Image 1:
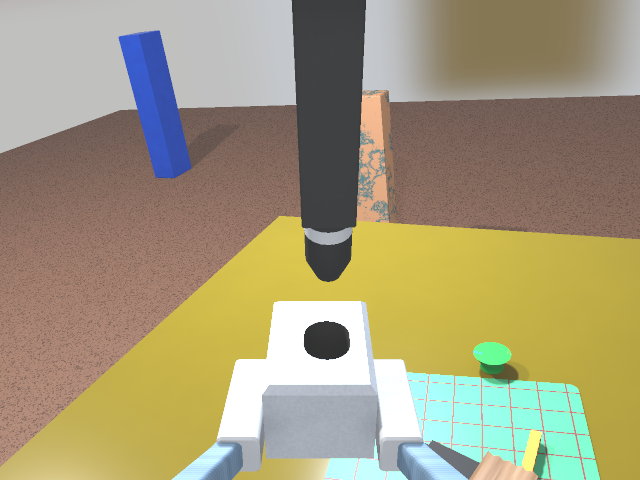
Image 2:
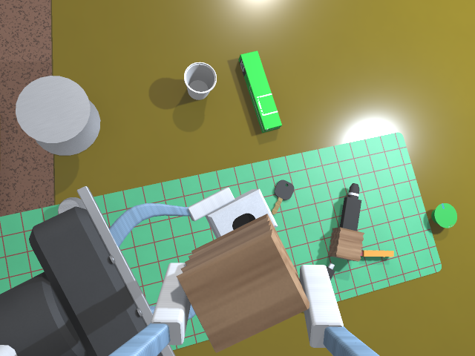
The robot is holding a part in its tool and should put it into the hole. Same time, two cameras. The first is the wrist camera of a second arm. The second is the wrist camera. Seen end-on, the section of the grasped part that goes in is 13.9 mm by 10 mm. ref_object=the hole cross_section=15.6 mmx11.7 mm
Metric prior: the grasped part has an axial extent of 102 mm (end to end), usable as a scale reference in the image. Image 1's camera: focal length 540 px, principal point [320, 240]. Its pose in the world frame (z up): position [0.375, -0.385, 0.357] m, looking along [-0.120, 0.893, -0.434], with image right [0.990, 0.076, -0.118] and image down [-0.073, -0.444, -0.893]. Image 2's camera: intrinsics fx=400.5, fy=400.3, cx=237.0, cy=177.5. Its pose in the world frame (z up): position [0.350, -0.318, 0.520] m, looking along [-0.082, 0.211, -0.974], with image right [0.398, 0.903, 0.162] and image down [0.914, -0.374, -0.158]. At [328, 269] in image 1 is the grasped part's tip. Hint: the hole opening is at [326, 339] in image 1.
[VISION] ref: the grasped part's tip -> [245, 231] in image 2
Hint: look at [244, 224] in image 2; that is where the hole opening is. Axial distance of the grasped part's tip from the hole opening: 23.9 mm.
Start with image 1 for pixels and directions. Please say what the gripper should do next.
Swing the part's back end 13° away from the camera, pivoting on its tip. Shift the part 5 mm away from the camera. Then push it straight in.

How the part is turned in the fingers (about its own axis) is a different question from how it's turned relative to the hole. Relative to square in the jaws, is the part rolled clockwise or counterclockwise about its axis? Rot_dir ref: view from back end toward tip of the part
counterclockwise
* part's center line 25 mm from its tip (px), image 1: [328, 178]
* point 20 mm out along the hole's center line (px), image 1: [327, 272]
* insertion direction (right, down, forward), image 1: [0.00, 0.88, 0.47]
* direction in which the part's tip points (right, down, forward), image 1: [0.01, 0.75, 0.66]
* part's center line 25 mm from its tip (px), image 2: [245, 241]
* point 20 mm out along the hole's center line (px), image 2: [251, 226]
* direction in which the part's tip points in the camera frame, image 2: [0.03, -0.06, 1.00]
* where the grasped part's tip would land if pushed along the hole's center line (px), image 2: [237, 228]
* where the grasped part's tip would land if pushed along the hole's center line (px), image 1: [327, 352]

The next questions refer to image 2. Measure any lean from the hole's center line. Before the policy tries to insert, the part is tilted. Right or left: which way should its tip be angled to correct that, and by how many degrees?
Left, 12 degrees

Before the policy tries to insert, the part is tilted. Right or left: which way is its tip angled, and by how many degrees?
Right, 12 degrees
